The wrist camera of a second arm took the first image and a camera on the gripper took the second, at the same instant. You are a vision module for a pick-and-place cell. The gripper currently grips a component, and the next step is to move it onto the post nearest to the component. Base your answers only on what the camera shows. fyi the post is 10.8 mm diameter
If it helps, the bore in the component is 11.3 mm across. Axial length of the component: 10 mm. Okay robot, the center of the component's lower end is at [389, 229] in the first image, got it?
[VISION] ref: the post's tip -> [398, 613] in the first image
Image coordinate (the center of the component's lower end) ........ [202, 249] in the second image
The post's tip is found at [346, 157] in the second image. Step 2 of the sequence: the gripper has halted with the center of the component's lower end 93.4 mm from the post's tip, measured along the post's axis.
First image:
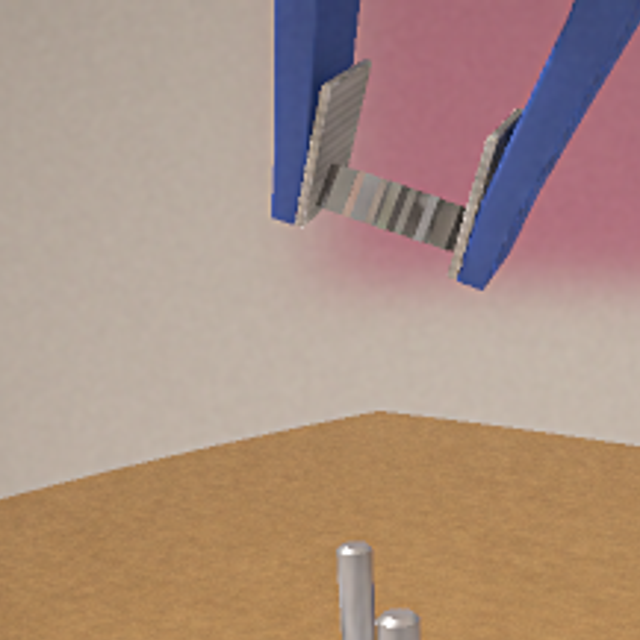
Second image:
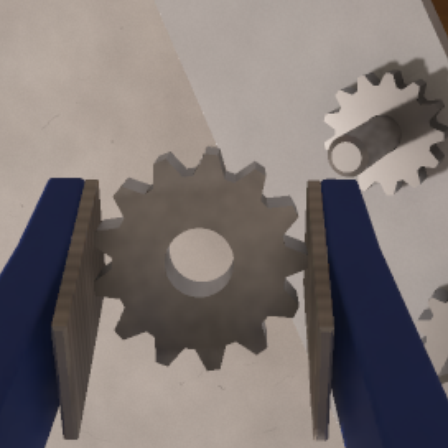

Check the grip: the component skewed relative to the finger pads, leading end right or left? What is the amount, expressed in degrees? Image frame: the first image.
0 deg

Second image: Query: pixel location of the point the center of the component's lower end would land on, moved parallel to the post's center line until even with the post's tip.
[346, 156]

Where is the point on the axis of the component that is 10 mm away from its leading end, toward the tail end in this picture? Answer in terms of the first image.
[404, 189]

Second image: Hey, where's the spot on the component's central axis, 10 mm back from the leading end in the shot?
[199, 262]

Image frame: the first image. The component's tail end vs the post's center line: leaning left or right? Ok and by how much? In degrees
Right, 21 deg

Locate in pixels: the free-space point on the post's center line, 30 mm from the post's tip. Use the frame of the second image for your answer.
[311, 179]

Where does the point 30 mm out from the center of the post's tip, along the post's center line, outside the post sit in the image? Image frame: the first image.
[393, 495]

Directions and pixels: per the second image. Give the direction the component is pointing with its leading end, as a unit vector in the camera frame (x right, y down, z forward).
[0.00, -0.02, 1.00]

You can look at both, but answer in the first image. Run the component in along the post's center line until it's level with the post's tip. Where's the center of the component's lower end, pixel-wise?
[398, 613]
